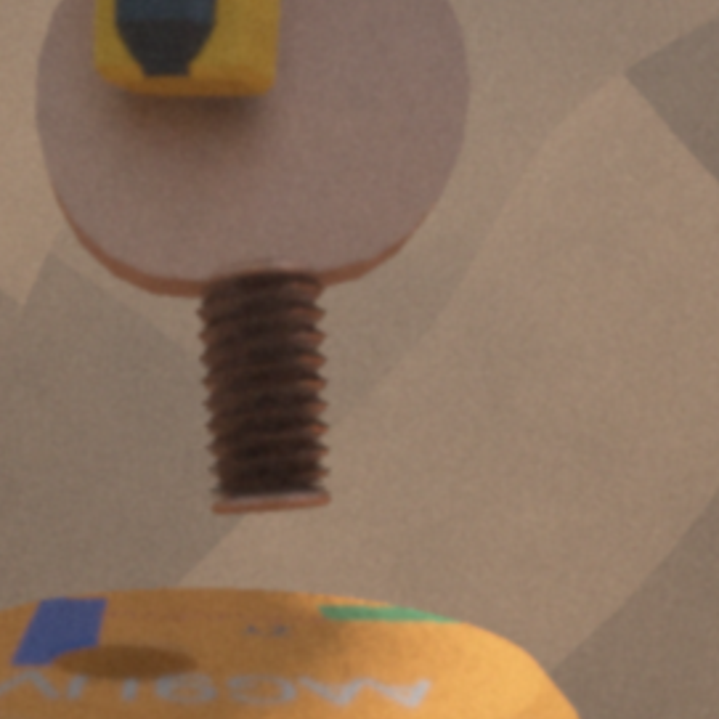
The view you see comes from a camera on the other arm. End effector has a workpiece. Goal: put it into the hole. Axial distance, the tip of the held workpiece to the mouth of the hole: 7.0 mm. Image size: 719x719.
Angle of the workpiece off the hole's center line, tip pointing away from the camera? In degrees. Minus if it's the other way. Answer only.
-11.3
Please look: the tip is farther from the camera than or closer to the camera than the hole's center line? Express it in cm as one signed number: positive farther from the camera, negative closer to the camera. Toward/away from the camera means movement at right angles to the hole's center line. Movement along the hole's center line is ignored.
+1.06
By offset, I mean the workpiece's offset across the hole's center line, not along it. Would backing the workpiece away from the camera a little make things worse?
Yes
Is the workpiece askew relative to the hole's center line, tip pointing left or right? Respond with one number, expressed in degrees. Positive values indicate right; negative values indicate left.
+6.1
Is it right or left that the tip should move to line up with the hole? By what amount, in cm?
Left, 0.86 cm
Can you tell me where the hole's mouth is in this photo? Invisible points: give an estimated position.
[125, 657]
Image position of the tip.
[271, 508]
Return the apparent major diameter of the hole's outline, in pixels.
146 px
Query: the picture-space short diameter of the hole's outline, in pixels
39 px
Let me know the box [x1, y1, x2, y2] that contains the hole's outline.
[51, 639, 197, 678]
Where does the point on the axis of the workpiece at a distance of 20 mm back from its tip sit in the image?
[251, 147]
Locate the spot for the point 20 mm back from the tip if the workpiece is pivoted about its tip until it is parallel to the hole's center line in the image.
[292, 127]
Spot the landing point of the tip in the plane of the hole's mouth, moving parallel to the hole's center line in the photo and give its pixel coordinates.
[265, 619]
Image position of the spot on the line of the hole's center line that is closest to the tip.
[125, 531]
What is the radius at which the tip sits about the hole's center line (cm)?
1.36 cm
